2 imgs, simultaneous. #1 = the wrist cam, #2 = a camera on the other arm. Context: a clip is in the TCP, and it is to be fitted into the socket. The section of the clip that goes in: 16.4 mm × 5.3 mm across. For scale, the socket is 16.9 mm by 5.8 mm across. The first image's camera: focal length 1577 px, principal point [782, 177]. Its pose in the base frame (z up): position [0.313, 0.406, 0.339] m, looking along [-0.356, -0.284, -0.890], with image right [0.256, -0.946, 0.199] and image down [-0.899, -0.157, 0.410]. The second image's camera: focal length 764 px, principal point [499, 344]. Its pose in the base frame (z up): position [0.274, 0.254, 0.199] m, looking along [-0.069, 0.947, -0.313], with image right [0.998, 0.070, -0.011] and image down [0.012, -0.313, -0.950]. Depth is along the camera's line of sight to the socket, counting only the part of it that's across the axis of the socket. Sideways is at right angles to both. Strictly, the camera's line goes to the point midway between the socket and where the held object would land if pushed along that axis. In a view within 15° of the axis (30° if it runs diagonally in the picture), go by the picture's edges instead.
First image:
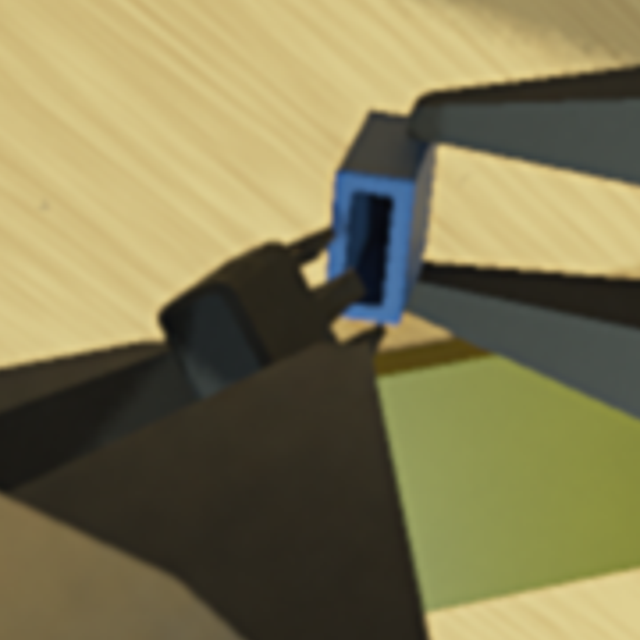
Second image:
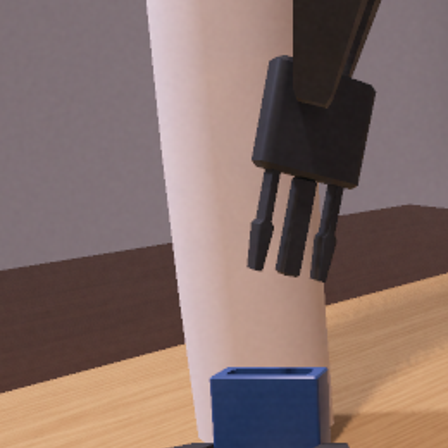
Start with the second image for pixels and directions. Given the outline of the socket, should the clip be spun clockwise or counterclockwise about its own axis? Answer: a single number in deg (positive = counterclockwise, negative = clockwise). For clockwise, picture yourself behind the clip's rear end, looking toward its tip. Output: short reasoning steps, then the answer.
Across its tip, its midline runs from [250, 268] to [321, 281]
Matched to the socket, that would run from [250, 267] to [323, 282]
So it's rolled about 35° counterclockwise
Answer: -35

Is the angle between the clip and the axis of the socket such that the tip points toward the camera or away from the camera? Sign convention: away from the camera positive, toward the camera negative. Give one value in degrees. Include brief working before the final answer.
If it were straight, the clip would be seen about 86° from end-on
It's seen about 86° from end-on
Its rear end leans 86 - 86 = 0°
Answer: 0

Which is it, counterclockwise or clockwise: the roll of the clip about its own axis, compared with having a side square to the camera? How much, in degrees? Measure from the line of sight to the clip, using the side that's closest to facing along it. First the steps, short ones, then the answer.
Across its tip, its midline runs from [250, 268] to [321, 281]
Square to the camera, that would run from [248, 267] to [324, 282]
So it's rolled about 20° counterclockwise
Answer: Counterclockwise, 20°

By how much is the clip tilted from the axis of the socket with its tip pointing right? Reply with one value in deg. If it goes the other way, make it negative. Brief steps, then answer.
Tip at [286, 275]
30 mm back along its center line: [314, 125]
If it were straight, that would be at [279, 120]
The difference has a component of 35.0 px right
At about 5.28 px/mm, that's 35.0 / 5.28 = 6.6 mm
Its rear end leans asin(6.6 / 30) = 13° that way, so its tip points left
Answer: -13

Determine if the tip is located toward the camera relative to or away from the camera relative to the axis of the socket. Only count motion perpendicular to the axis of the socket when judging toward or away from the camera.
Toward

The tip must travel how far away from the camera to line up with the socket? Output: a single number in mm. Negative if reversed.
1.3

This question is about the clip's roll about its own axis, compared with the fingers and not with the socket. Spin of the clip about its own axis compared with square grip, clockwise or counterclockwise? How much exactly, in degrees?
Counterclockwise, 26°
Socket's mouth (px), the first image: [367, 250]
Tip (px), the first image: [340, 288]
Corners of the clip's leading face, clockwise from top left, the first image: [292, 242], [331, 224], [388, 333], [349, 351]
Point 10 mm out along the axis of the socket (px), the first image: [352, 283]
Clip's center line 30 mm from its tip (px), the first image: [267, 358]
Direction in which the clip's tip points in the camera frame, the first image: [-0.03, -0.17, 0.99]
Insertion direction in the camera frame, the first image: [-0.05, -0.38, 0.92]
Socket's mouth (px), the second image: [270, 371]
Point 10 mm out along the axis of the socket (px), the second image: [268, 323]
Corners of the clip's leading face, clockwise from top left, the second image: [246, 267], [316, 279], [326, 282], [254, 270]
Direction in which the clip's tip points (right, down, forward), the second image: [-0.21, 0.97, 0.10]
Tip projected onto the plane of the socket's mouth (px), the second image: [291, 371]
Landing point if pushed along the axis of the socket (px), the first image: [371, 221]
